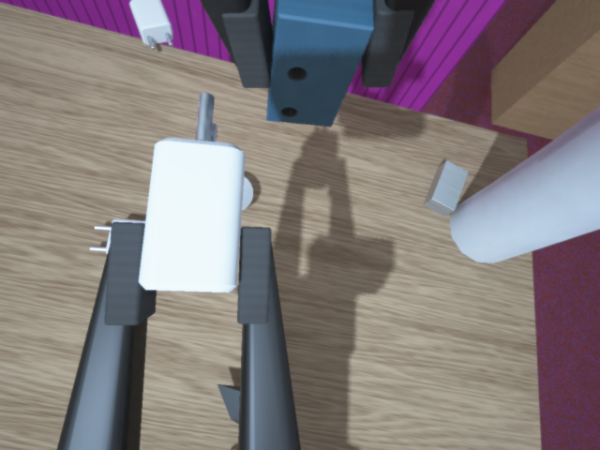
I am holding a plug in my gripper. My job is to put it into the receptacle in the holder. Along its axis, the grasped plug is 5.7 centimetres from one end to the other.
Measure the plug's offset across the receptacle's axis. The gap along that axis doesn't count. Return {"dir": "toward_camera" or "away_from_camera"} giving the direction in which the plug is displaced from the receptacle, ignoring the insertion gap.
{"dir": "away_from_camera"}
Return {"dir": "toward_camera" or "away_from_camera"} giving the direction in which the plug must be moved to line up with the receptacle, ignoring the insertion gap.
{"dir": "toward_camera"}
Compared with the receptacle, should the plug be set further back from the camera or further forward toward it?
Further forward
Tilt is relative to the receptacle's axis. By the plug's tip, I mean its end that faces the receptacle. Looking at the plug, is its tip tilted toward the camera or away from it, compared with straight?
toward
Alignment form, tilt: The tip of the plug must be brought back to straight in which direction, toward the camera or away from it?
The tip must be brought back 5° away from the camera.
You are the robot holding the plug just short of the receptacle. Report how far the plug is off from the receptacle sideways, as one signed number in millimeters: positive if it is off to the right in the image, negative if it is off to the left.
-26 mm
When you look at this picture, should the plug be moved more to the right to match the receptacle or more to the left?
right
